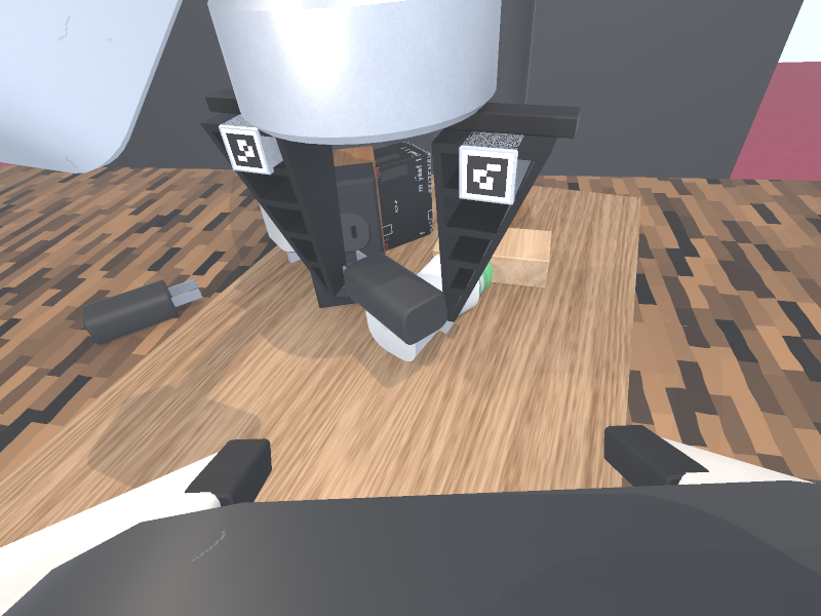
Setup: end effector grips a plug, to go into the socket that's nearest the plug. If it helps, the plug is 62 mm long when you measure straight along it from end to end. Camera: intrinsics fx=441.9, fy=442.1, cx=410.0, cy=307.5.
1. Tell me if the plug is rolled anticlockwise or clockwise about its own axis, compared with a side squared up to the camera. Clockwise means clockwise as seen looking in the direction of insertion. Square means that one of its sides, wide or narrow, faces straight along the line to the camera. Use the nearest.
clockwise
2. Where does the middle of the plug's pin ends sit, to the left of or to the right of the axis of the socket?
right
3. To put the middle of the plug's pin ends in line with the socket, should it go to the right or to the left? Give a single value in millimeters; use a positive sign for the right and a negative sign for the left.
-1.8
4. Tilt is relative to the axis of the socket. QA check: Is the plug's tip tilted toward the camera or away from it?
The tip is tilted 6° away from the camera.
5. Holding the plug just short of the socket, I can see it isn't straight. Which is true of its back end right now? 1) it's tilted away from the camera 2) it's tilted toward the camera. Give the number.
2
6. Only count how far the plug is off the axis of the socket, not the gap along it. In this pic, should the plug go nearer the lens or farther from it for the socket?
Farther
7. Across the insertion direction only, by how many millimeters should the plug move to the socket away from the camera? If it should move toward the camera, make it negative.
+1.1 mm
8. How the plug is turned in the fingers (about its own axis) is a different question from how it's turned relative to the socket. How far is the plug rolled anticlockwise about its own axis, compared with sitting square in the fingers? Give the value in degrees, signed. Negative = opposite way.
3
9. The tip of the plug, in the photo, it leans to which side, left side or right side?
left
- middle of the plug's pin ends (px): [346, 260]
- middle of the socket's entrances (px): [342, 234]
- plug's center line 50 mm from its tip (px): [408, 305]
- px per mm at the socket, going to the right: 1.8
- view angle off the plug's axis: 40°
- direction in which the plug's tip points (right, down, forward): [-0.62, -0.45, 0.64]
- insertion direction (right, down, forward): [-0.14, -0.63, 0.77]
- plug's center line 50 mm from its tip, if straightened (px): [349, 326]
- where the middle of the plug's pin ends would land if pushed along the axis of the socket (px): [345, 232]
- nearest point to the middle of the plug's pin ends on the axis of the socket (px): [343, 262]
